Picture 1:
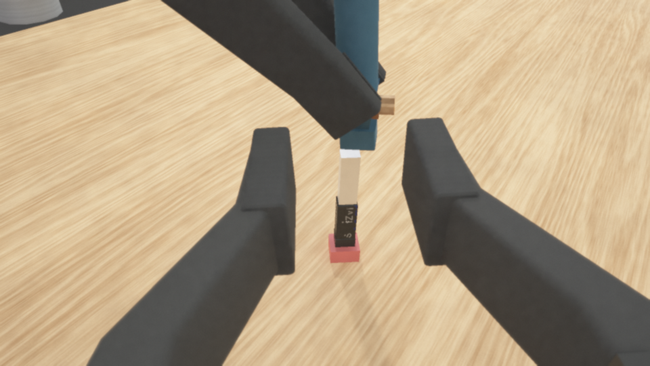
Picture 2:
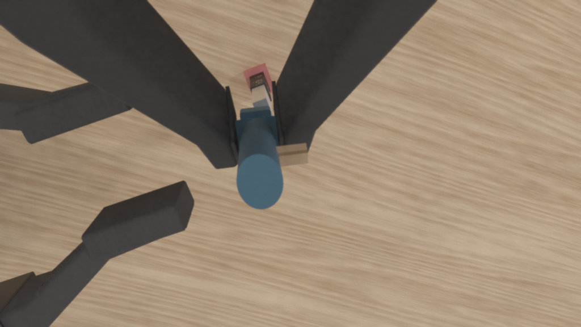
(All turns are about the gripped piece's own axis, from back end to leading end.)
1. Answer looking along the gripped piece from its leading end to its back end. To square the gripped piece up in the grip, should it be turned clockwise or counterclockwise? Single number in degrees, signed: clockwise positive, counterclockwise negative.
0
